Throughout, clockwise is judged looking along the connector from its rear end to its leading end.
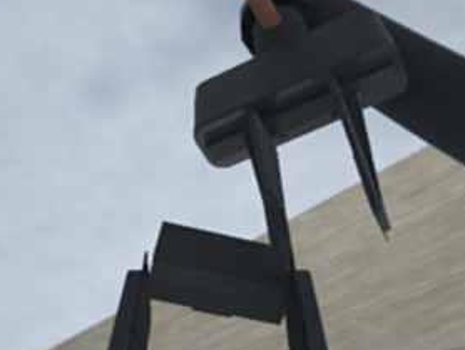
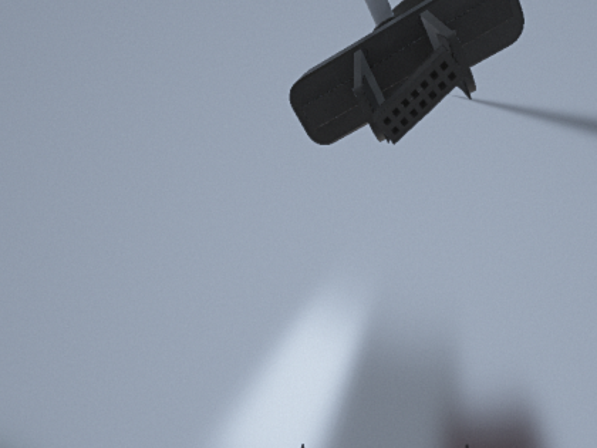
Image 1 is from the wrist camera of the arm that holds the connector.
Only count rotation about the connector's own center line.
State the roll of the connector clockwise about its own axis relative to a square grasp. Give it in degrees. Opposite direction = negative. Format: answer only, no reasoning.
15

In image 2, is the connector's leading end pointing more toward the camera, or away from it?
toward
